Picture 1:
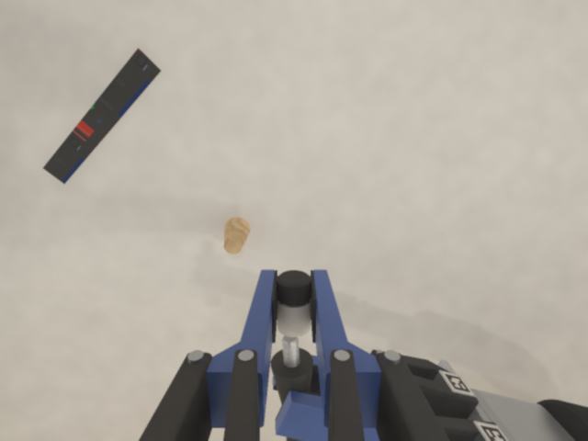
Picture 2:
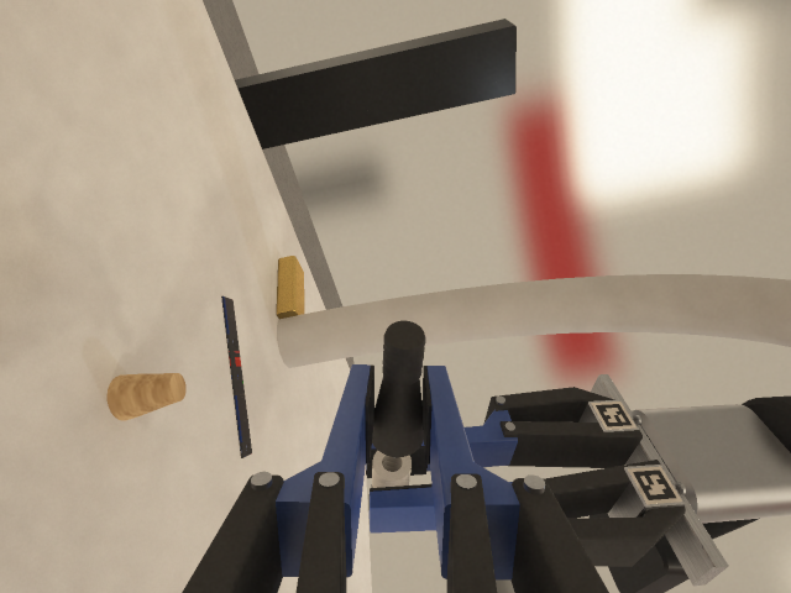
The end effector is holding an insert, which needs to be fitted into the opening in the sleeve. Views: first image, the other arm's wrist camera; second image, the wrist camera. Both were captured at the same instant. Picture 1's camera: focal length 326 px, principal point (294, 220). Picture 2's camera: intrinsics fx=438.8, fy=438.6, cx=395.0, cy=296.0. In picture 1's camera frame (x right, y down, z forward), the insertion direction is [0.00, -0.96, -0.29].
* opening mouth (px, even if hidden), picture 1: (294, 326)
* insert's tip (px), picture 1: (289, 337)
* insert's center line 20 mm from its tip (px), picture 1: (292, 370)
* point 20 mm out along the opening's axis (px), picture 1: (294, 361)
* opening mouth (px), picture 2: (392, 462)
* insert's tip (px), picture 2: (395, 450)
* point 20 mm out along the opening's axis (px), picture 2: (394, 433)
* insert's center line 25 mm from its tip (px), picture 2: (398, 415)
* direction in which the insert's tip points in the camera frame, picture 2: [-0.04, 0.75, 0.67]
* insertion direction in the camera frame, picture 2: [-0.05, 0.79, 0.62]
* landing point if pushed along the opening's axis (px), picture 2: (394, 457)
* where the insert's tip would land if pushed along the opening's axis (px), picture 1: (289, 328)
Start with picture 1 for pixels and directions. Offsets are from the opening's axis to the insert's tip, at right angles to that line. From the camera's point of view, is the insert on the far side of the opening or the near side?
The near side
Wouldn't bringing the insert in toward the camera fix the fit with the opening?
No
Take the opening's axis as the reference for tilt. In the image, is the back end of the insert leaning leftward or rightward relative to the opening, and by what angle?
Rightward, 4°
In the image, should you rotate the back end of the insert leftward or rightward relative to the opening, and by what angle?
Leftward, 4°
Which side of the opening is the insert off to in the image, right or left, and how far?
Left, 2 mm
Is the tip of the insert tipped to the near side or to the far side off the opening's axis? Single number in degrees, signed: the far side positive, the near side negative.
-1
